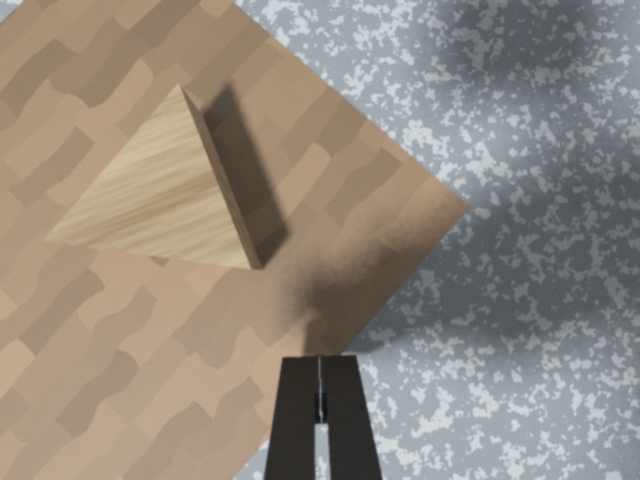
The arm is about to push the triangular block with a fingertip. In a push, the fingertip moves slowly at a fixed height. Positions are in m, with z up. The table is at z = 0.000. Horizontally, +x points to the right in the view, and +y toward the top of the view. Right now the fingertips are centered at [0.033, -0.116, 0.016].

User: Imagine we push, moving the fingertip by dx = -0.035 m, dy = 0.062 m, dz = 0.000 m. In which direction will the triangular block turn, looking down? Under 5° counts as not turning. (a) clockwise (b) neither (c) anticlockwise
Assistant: c

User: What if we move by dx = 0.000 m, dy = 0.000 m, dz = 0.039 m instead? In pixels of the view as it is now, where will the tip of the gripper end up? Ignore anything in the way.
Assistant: [320, 401]
